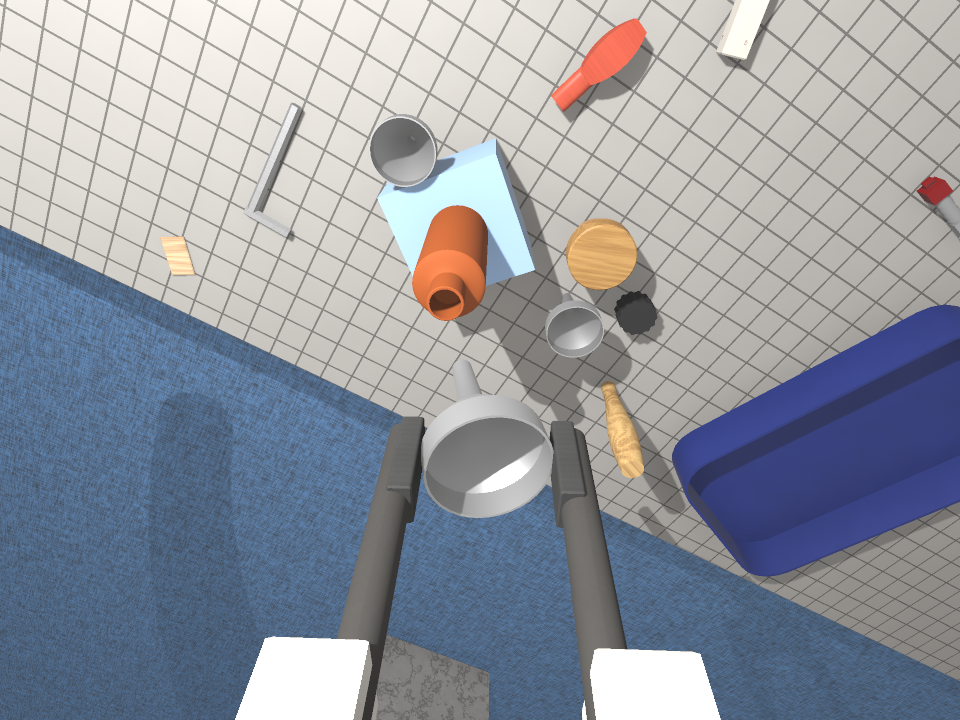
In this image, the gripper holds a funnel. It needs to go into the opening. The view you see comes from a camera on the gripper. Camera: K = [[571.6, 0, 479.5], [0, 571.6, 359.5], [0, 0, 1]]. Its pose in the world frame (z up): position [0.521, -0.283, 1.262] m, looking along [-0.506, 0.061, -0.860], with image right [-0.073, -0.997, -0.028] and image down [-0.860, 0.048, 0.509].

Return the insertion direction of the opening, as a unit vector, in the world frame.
[0.00, 0.00, -1.00]
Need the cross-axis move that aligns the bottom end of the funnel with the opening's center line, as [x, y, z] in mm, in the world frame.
[-2.3, 11.7, 0.0]
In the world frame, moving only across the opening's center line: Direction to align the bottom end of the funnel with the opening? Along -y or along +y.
+y
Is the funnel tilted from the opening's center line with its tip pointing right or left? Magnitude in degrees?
left, 11°
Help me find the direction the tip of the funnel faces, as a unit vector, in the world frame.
[0.02, 0.20, -0.98]
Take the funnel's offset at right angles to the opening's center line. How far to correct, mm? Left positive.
10.9 mm
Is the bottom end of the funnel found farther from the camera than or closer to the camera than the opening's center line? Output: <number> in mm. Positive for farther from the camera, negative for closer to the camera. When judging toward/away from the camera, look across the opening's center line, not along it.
-4.9
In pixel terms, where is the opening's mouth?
[445, 304]
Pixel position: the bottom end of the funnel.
[461, 368]
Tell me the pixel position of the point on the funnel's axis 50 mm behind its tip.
[485, 452]
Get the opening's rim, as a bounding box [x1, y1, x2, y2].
[429, 289, 461, 318]
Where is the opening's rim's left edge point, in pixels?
[429, 301]
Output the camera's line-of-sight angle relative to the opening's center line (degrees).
26°
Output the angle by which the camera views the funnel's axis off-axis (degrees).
32°
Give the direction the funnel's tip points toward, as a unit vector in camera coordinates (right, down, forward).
[-0.17, -0.50, 0.85]
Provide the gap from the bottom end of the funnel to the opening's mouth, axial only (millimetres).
63.4 mm
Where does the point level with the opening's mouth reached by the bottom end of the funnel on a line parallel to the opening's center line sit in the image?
[469, 298]
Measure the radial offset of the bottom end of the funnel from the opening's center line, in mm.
12.0 mm
